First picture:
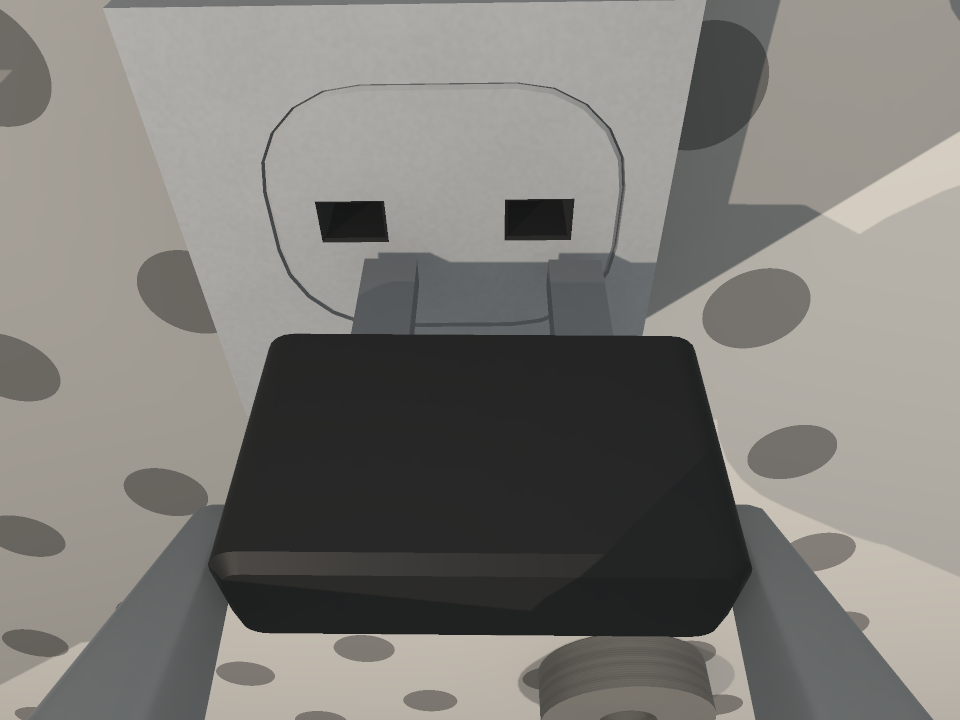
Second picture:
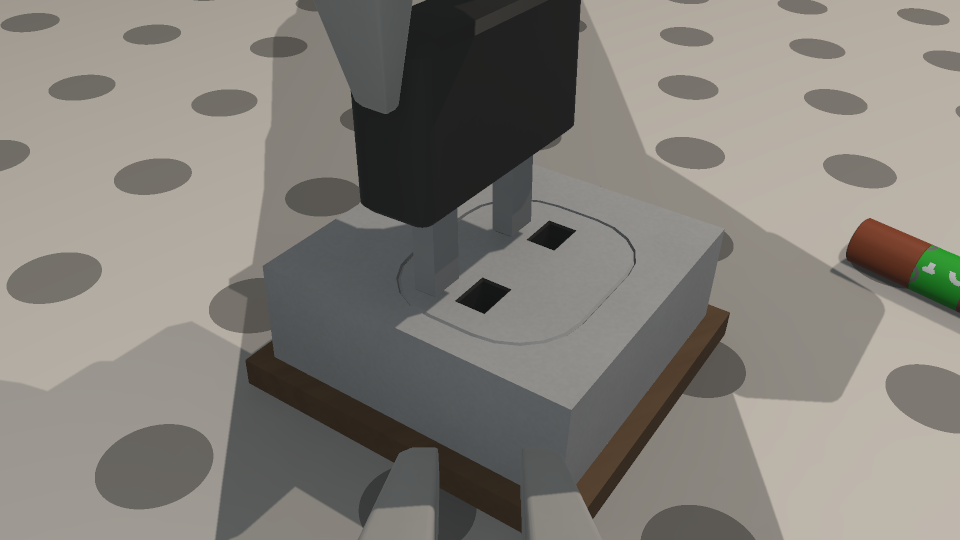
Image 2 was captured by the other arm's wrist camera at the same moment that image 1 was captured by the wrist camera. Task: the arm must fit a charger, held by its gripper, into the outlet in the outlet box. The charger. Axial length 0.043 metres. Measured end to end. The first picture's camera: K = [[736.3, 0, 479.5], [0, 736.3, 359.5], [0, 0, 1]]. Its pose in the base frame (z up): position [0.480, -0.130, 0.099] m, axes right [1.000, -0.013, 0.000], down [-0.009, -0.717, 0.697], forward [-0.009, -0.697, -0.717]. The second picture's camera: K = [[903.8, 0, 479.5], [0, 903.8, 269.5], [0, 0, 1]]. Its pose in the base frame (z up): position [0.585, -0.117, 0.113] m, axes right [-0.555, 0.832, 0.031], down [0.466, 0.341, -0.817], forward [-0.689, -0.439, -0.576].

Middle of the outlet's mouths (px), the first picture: [445, 221]
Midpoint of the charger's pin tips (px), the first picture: [482, 269]
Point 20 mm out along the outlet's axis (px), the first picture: [438, 335]
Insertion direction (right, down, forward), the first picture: [0.00, -0.70, 0.72]
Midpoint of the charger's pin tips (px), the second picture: [476, 255]
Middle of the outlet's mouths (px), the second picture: [519, 263]
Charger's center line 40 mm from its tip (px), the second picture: [474, 20]
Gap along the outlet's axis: 2 mm
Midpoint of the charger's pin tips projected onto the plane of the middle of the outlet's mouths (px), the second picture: [476, 263]
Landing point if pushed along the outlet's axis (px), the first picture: [482, 261]
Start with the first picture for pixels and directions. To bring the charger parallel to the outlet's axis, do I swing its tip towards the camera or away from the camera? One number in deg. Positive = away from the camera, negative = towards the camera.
3
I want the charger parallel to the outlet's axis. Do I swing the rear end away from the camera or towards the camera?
Towards
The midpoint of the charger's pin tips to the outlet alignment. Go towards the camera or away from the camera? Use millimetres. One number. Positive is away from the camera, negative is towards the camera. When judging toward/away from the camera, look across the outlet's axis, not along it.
-6
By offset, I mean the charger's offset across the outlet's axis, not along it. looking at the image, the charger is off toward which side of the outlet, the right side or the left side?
the right side
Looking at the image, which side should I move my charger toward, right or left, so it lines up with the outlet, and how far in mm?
Left, 5 mm
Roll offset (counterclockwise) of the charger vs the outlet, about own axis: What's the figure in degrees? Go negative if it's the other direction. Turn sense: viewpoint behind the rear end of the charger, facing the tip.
-1
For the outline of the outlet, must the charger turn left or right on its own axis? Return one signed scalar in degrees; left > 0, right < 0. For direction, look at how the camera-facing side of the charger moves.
1
